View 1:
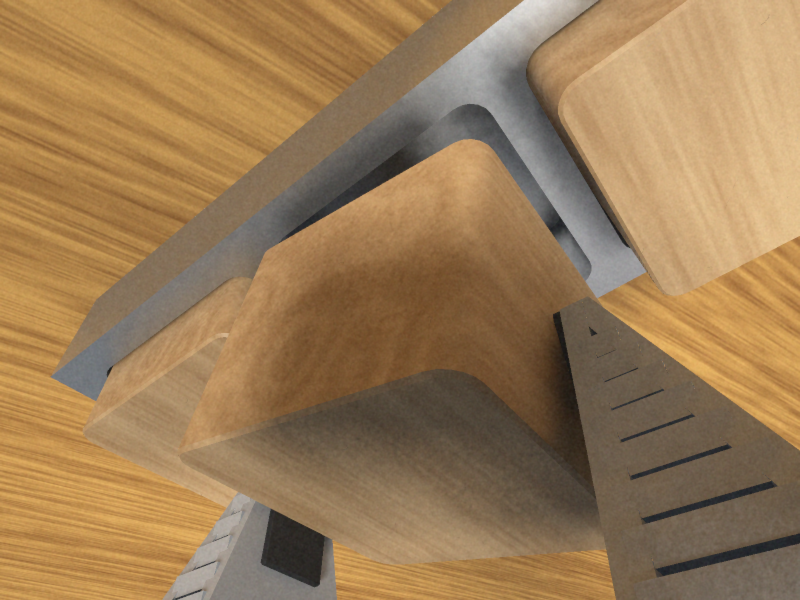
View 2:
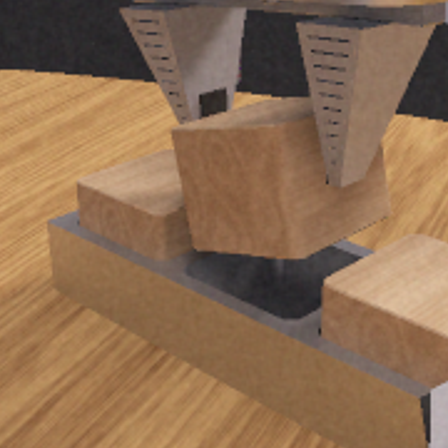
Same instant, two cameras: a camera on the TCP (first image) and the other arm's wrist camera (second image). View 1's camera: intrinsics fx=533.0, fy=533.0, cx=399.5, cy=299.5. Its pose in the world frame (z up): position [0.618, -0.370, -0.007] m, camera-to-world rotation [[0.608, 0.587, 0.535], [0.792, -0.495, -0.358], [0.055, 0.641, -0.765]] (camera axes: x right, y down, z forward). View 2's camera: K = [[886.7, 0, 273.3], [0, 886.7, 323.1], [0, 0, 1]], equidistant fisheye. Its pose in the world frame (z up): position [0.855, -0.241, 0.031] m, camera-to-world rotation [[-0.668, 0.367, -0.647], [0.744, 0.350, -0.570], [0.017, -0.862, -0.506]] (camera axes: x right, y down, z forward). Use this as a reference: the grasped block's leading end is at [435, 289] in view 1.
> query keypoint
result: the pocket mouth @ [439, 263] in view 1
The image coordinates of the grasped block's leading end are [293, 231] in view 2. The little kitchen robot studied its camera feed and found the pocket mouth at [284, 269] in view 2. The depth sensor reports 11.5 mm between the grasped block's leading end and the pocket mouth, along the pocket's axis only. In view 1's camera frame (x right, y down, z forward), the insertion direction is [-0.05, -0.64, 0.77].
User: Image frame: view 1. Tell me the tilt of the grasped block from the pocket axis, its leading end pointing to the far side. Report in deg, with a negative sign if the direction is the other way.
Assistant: -7
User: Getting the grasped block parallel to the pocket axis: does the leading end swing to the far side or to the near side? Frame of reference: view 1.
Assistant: far side
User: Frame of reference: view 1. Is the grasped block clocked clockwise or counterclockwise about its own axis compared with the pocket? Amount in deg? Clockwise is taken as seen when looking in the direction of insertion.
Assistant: 0 deg
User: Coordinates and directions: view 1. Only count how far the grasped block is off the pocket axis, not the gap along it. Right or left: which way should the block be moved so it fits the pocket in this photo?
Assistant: right
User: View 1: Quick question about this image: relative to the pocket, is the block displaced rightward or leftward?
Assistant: It's displaced leftward.
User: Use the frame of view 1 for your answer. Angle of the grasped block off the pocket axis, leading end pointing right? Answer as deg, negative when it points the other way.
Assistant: 13
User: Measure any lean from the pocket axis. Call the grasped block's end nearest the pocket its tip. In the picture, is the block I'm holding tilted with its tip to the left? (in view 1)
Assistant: No
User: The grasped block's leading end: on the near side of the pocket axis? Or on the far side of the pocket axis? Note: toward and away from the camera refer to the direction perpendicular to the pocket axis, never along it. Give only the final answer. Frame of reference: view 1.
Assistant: near side
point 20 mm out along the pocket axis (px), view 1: [452, 334]
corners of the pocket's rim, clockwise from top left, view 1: [266, 250], [476, 91], [599, 274], [414, 376]
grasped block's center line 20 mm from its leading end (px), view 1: [422, 387]
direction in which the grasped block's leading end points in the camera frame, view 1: [0.14, -0.74, 0.65]
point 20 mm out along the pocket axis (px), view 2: [285, 208]
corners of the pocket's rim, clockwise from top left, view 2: [176, 270], [278, 225], [390, 268], [292, 323]
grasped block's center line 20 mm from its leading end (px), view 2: [282, 166]
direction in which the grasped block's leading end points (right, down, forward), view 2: [0.17, 0.92, 0.35]
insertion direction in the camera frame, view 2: [-0.02, 0.86, 0.51]
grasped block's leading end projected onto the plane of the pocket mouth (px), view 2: [292, 265]
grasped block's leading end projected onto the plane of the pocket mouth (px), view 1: [429, 251]
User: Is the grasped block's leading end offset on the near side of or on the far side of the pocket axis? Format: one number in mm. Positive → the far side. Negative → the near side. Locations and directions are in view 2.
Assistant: 3
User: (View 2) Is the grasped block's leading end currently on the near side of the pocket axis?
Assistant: no
